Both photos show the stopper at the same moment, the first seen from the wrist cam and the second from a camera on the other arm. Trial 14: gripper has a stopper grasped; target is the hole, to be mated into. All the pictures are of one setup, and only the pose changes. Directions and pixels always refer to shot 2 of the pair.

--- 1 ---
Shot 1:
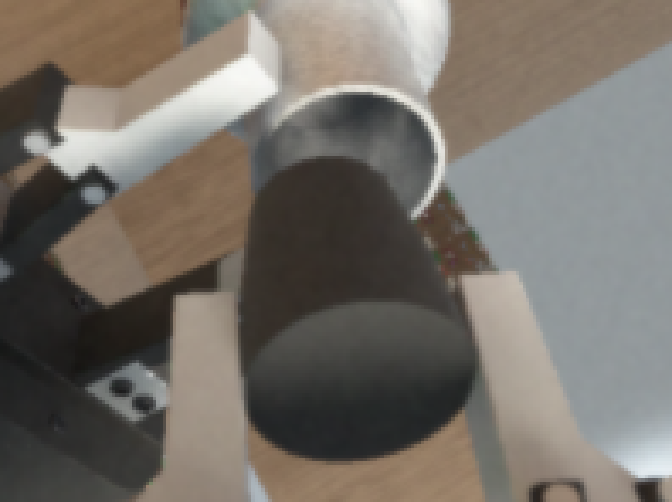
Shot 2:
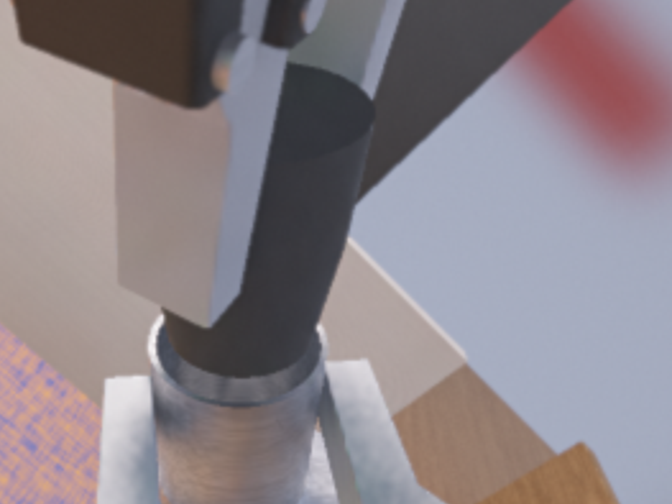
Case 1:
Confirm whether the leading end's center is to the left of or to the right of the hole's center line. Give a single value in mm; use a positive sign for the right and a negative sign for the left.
0.3
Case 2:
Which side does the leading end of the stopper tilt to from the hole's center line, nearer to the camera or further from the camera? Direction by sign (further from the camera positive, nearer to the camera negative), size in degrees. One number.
-1

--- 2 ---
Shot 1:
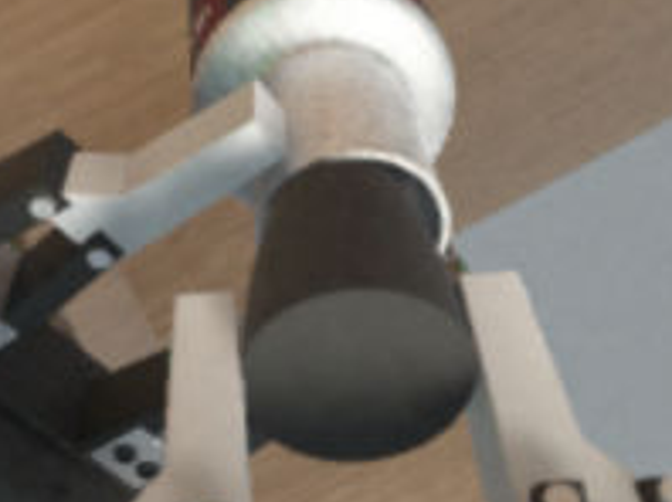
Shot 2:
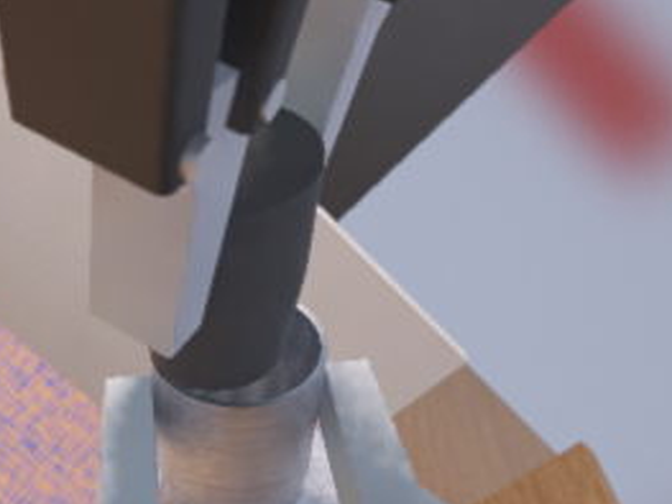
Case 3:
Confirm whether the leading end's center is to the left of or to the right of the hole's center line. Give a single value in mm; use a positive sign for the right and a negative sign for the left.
-4.3
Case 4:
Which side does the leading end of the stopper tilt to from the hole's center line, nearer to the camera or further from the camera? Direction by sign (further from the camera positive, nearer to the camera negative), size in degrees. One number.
3

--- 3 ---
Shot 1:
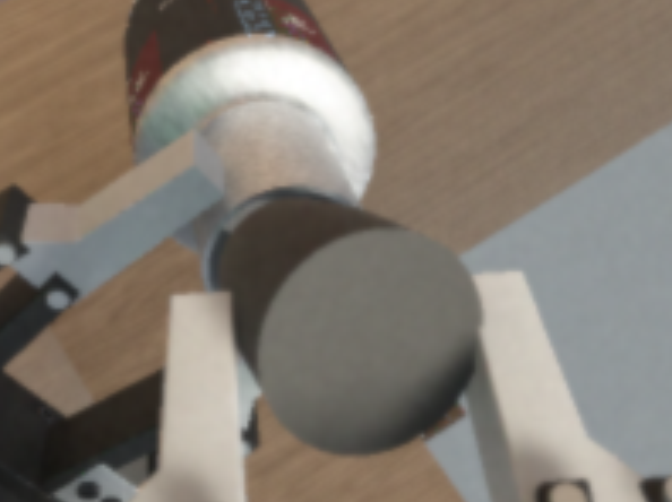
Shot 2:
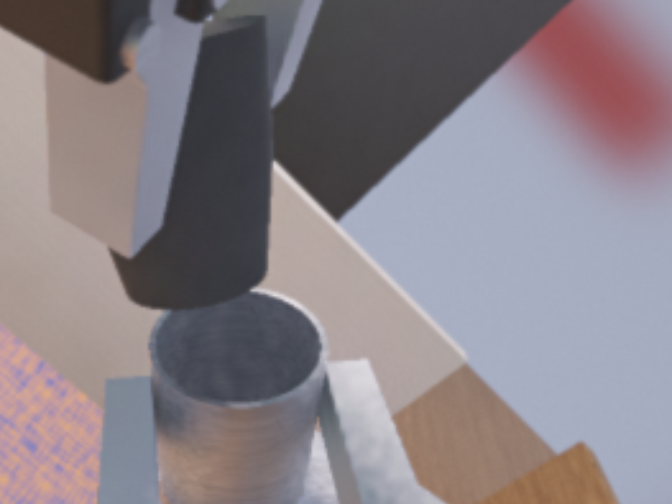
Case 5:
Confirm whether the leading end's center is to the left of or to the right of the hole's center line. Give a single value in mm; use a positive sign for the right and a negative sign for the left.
-8.3
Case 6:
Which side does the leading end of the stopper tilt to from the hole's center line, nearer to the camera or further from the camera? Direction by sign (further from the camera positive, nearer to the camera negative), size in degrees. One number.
-15

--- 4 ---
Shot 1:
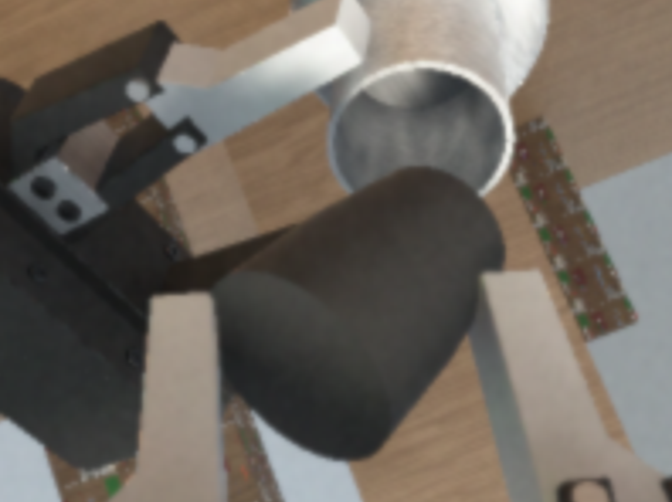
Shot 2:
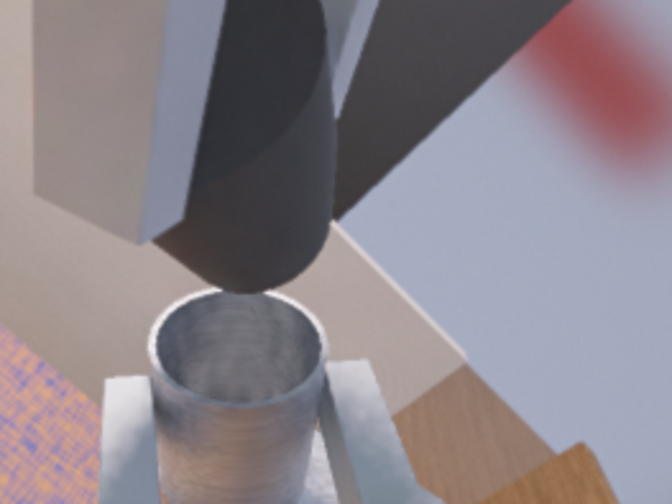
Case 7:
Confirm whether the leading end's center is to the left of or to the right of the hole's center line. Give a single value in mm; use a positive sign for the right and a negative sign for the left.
2.0
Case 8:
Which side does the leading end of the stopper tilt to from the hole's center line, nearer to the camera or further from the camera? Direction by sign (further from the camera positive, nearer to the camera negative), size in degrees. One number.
30

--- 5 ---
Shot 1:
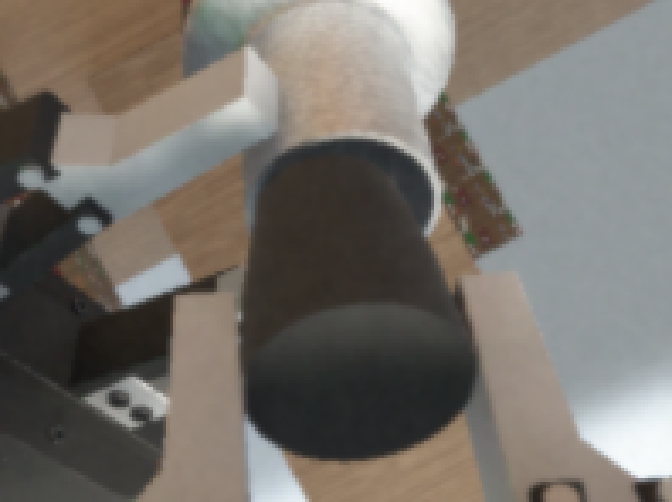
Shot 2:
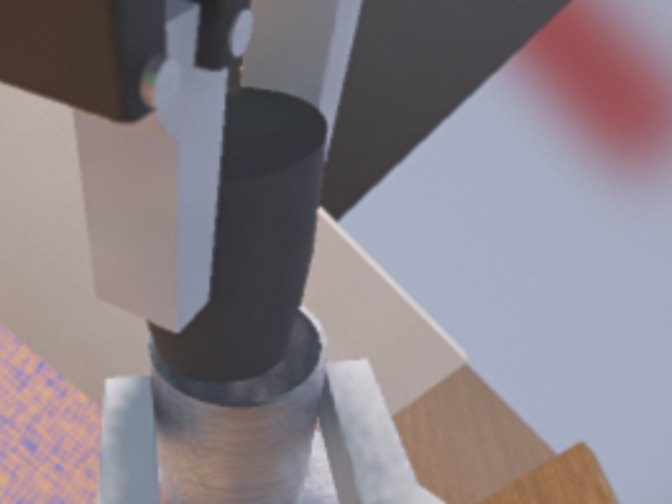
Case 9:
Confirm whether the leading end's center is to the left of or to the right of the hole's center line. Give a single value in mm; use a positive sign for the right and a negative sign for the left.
-3.0
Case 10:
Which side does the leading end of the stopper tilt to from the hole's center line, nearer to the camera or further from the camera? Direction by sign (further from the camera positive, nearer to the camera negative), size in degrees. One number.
-2
